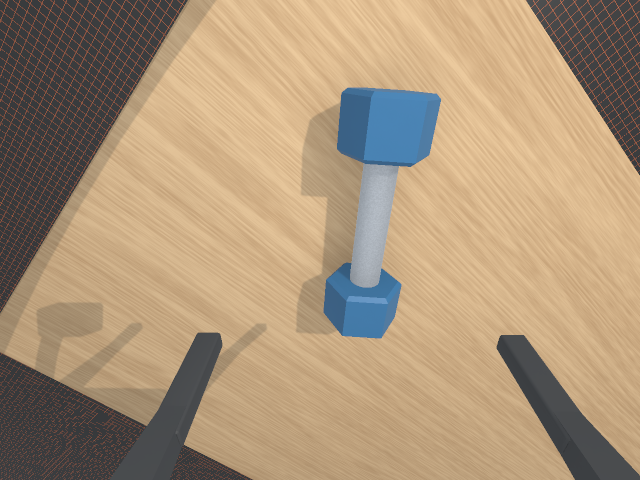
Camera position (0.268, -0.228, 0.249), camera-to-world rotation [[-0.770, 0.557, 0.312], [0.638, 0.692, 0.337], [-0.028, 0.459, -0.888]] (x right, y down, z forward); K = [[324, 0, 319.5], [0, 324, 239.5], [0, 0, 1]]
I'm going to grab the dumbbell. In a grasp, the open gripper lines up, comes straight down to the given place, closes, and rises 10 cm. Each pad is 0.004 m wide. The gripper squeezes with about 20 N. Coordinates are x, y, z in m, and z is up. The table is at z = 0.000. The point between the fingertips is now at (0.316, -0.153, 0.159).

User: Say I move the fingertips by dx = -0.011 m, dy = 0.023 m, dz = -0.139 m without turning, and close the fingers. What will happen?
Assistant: It's held firmly, and lifts cleanly.

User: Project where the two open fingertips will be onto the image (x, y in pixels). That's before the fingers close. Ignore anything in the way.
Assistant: (306, 218) and (440, 218)

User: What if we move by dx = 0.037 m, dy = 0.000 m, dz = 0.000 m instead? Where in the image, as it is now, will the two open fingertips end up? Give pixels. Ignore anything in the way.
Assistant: (161, 380) and (410, 383)

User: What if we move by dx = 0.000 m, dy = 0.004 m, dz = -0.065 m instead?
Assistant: (262, 259) and (447, 259)

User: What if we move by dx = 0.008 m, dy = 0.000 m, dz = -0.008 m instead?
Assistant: (215, 333) and (470, 335)

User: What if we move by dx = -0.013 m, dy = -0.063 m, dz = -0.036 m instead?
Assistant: (155, 164) and (414, 161)

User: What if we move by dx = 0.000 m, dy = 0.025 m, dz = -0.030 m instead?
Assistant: (278, 323) and (492, 325)

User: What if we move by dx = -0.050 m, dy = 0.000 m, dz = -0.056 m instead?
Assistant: (327, 205) and (543, 204)

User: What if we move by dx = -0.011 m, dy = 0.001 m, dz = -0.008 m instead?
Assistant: (249, 313) and (516, 314)

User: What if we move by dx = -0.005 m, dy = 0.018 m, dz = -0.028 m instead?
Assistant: (275, 313) and (497, 314)
